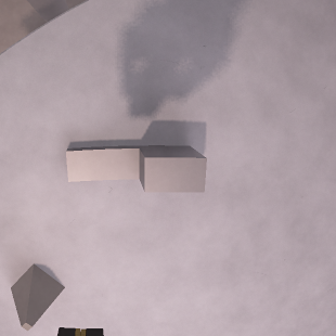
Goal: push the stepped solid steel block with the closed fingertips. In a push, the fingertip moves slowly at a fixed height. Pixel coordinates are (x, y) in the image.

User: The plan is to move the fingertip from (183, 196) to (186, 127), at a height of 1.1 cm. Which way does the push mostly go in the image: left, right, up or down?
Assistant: up

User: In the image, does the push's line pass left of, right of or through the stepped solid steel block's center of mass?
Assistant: Right of it

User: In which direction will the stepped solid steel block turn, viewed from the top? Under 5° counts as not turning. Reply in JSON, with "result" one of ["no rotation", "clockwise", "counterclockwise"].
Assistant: {"result": "counterclockwise"}
